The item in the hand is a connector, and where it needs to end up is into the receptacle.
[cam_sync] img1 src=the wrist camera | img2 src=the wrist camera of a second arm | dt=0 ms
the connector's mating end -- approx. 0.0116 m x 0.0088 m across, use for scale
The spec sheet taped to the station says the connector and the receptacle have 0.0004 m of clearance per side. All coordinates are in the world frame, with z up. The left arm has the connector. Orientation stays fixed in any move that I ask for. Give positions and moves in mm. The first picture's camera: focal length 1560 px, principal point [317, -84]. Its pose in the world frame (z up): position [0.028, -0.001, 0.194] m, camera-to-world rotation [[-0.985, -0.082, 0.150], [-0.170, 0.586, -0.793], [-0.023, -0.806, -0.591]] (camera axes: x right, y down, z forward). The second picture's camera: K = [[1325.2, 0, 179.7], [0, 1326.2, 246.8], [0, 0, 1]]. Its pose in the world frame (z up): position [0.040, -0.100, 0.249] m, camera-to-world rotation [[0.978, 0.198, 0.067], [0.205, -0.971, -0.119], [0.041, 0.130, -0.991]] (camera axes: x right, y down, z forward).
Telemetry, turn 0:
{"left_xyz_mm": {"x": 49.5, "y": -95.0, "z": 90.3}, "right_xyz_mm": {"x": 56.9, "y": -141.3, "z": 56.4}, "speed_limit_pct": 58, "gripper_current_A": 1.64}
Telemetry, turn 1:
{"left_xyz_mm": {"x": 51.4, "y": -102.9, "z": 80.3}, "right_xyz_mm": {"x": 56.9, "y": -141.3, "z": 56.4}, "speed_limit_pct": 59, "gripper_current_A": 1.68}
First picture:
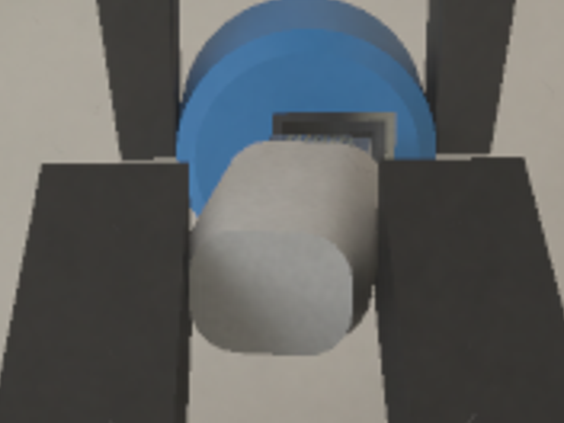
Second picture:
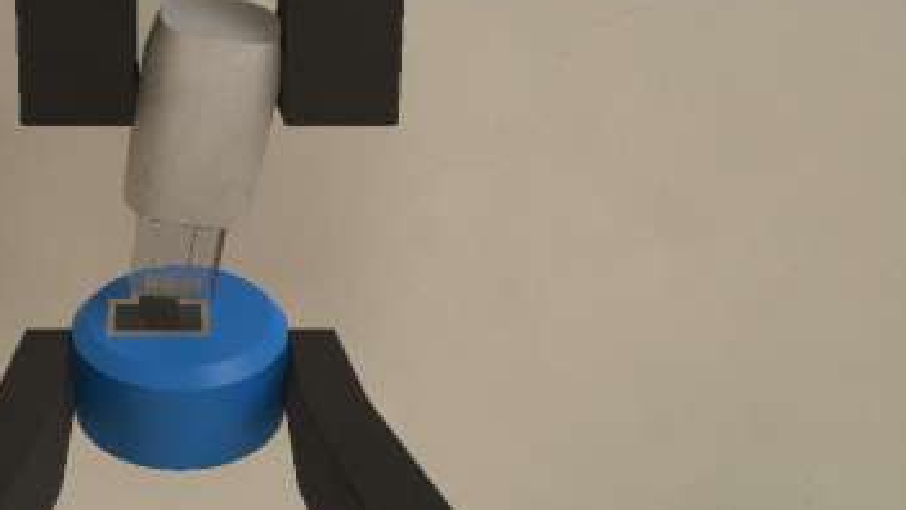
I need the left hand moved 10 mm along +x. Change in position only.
{"x": 10.0, "y": 0.0, "z": 0.0}
